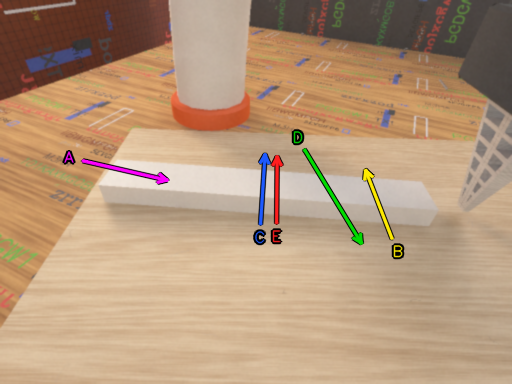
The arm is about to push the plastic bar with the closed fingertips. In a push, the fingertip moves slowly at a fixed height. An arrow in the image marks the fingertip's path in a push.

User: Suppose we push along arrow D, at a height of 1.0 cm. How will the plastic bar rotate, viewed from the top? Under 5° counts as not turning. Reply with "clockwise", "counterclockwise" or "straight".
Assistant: clockwise
